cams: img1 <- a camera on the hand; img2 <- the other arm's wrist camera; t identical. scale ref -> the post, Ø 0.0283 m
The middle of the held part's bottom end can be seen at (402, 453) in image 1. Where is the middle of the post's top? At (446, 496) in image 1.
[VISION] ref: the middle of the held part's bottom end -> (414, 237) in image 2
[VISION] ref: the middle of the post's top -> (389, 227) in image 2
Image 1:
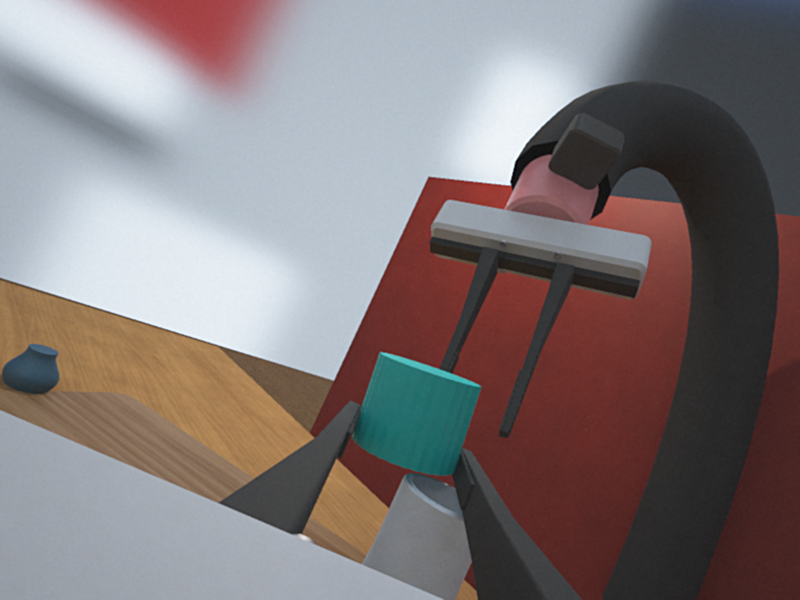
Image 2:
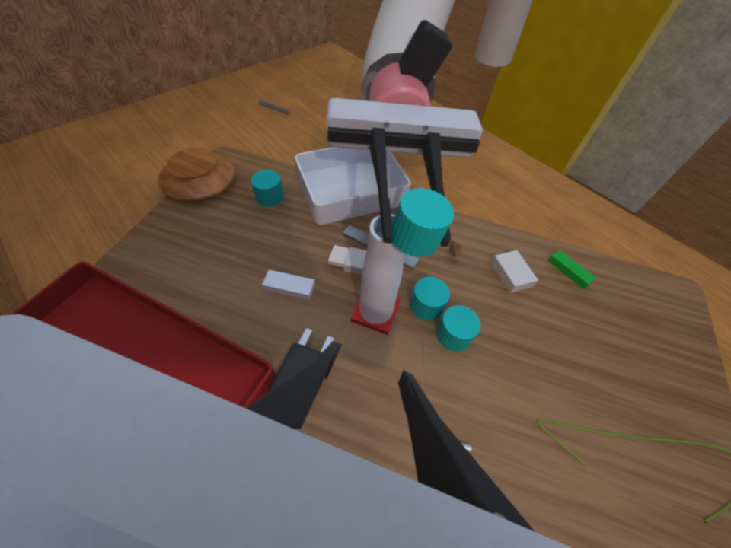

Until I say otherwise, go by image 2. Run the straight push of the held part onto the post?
Not yet. Swing the held part's upper end 6° left, pivoting on its bottom. Move the held part 18.3 mm left and 7.4 mm away from the camera. Then slide it straight on.
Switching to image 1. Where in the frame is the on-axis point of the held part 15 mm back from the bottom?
(417, 408)
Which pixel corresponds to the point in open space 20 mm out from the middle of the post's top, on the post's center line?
(474, 435)
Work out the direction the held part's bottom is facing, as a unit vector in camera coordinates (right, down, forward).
[-0.31, 0.95, -0.05]
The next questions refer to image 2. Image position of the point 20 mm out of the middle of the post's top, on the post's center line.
(392, 207)
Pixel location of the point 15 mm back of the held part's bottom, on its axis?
(420, 222)
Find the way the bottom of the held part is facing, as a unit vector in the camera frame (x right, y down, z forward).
[-0.17, 0.55, 0.82]
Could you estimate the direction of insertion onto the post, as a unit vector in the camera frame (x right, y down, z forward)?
[-0.05, 0.57, 0.82]
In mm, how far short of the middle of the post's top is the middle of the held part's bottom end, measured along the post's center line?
3.6 mm
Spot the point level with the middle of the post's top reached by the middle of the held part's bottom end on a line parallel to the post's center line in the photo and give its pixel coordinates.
(413, 240)
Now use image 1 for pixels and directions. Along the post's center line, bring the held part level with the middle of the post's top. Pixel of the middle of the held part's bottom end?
(398, 463)
